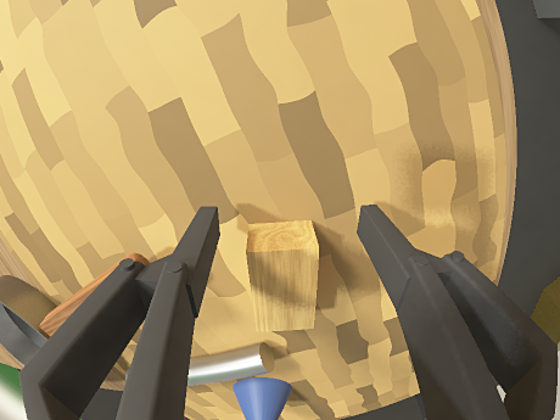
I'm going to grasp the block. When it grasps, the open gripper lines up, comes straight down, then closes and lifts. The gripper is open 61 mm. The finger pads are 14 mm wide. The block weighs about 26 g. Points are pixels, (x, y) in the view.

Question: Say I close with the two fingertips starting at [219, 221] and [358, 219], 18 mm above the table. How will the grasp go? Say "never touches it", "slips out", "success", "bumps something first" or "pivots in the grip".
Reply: never touches it
